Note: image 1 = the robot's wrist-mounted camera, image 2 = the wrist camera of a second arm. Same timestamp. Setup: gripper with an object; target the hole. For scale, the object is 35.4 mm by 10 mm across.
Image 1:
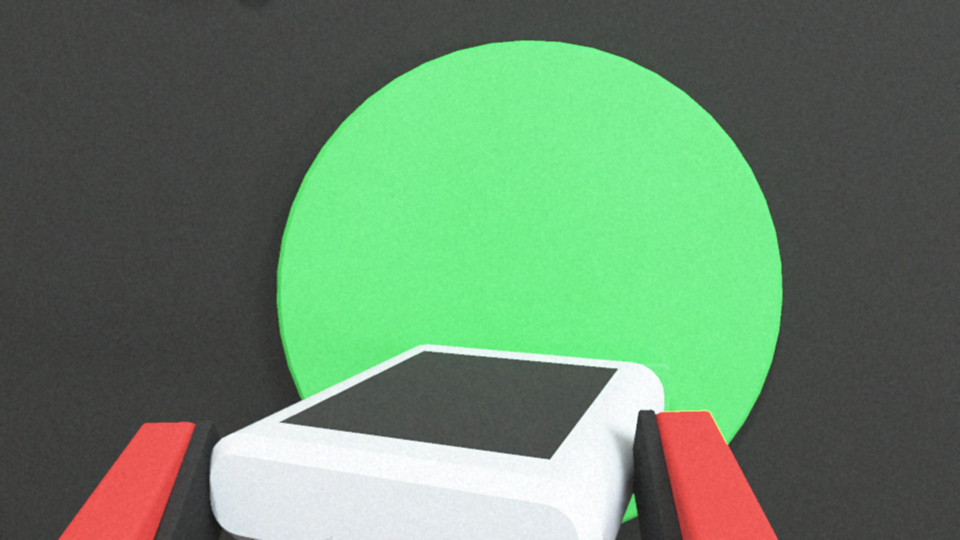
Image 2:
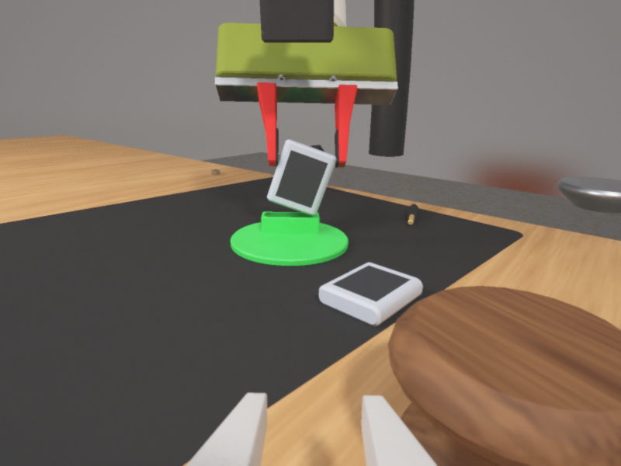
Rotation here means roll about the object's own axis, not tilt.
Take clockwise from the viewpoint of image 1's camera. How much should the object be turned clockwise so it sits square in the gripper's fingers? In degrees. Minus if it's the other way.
-2
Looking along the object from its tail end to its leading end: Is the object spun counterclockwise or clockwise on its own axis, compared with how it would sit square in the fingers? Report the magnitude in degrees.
Clockwise, 2°
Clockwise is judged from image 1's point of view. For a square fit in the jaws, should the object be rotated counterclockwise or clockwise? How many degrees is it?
Counterclockwise, 2°
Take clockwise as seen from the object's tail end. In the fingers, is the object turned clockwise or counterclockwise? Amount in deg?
Clockwise, 2°
